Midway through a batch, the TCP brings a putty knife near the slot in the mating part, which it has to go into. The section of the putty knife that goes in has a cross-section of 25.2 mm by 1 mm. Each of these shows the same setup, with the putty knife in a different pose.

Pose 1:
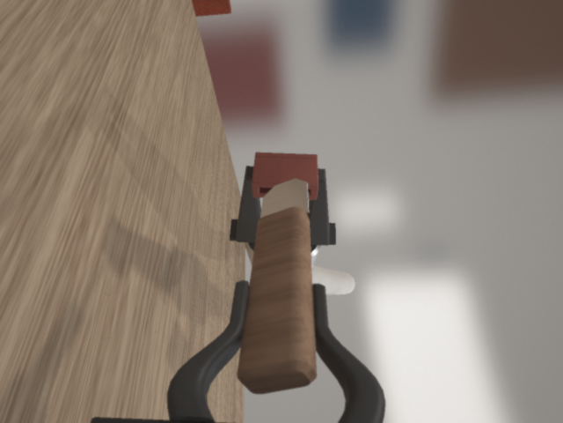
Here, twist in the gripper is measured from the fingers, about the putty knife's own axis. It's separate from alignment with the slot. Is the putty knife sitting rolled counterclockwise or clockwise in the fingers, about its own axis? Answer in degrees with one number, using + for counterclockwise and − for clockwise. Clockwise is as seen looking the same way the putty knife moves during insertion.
+26

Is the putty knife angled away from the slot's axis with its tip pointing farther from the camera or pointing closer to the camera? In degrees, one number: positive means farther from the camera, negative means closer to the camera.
+15

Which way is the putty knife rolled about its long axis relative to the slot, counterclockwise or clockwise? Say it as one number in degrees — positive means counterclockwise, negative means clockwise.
+26

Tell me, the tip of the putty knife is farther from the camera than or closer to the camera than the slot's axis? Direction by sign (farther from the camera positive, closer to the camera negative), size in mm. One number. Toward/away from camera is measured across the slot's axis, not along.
-10
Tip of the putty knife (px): [285, 182]
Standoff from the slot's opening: 1 mm

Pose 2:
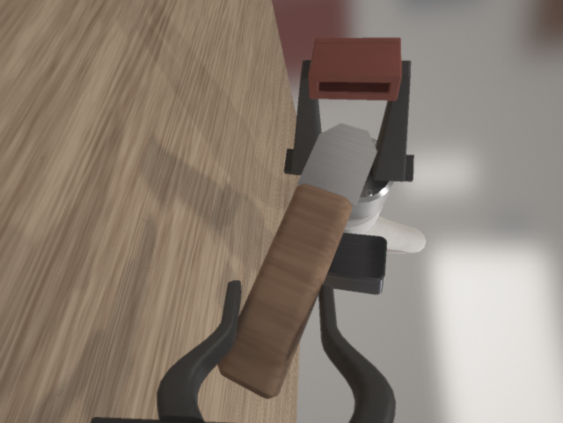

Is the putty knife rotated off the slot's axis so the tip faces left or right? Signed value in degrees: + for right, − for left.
+16

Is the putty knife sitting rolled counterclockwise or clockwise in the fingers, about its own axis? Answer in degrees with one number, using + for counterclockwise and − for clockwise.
+10

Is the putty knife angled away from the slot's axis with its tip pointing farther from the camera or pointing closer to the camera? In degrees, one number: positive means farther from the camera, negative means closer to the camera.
-13

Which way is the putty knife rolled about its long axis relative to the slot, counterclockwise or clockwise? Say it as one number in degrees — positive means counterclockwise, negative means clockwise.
-1

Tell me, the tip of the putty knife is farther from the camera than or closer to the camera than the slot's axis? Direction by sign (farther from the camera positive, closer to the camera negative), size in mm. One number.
+10
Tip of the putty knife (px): [354, 127]
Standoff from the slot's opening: 13 mm

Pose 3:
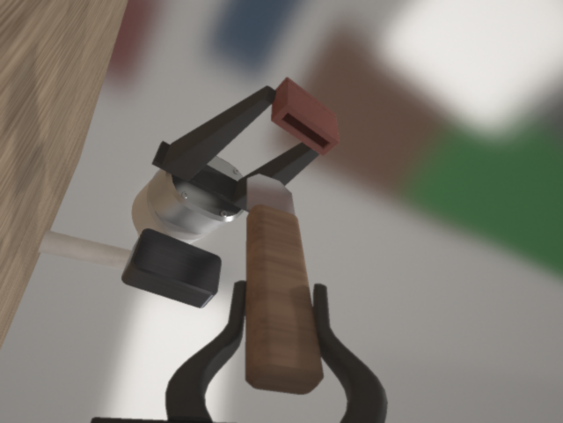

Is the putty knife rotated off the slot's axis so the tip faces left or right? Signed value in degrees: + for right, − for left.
-5

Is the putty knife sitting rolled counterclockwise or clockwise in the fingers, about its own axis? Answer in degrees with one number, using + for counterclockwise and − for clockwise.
-24

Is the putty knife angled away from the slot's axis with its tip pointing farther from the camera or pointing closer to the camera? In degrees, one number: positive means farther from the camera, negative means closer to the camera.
+10

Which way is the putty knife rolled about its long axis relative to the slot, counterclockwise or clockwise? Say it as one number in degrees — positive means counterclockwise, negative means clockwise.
+13

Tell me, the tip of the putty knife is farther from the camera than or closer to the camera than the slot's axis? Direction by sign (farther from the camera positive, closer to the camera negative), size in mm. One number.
+20
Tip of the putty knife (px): [269, 177]
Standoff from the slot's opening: 14 mm

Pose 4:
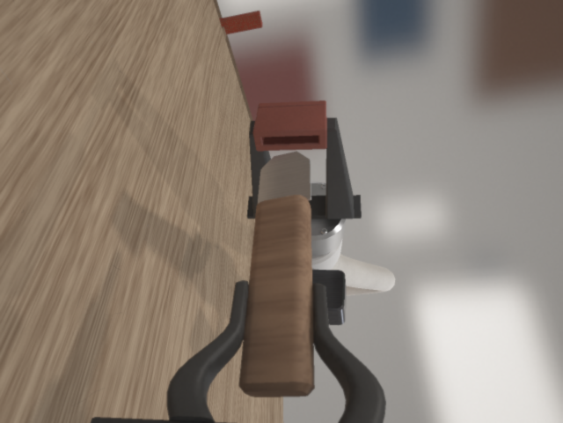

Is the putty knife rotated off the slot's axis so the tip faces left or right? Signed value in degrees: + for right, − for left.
-2

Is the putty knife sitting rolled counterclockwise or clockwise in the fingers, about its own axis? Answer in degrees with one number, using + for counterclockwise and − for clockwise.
+19

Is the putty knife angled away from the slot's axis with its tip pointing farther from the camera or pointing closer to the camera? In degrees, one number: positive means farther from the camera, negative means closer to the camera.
-1

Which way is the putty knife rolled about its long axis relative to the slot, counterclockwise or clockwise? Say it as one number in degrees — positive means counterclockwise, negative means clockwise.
+13

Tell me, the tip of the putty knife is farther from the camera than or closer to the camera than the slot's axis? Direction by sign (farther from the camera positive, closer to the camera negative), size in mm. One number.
+2
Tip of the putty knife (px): [285, 154]
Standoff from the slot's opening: 8 mm

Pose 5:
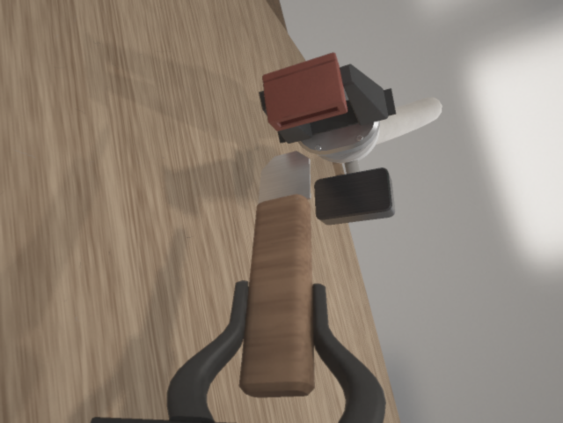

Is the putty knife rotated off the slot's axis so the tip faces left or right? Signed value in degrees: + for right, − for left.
+6

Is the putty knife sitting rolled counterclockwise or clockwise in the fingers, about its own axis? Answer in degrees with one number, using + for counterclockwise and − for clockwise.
+23

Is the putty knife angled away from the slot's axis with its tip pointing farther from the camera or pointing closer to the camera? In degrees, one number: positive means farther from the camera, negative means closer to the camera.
+28

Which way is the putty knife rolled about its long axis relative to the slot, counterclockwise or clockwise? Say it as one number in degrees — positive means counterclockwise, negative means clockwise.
+1

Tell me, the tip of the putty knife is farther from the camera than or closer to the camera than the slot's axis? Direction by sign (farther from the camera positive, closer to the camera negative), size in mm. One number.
+8
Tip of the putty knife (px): [285, 154]
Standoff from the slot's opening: 14 mm

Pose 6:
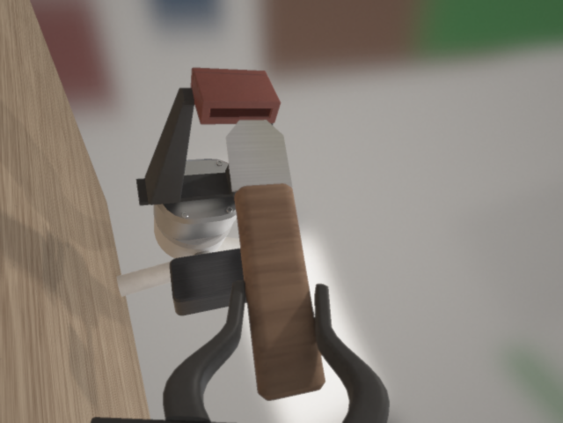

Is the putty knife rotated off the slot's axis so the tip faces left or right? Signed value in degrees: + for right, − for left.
+12

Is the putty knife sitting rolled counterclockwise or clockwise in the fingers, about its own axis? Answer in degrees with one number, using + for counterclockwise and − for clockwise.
-12

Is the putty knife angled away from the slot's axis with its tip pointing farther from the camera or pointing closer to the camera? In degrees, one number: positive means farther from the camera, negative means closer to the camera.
-13

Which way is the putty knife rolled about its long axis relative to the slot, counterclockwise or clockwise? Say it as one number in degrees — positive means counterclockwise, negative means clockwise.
+7

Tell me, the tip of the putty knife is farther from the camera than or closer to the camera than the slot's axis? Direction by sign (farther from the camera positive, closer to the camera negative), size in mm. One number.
-4
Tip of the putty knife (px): [252, 120]
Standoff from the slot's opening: 11 mm

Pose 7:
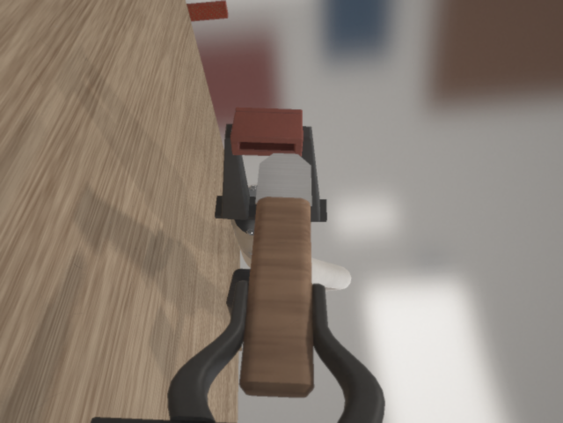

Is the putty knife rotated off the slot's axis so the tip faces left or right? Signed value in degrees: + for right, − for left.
0

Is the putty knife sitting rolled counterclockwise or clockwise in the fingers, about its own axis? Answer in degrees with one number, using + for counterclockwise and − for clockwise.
0

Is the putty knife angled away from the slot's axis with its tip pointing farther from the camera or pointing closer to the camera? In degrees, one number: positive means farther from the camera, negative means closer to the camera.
-1

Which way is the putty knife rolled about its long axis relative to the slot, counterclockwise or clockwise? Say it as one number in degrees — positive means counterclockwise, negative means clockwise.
0

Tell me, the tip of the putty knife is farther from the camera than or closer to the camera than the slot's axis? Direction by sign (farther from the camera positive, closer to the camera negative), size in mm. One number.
-3
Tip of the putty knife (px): [285, 154]
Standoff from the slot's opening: 8 mm
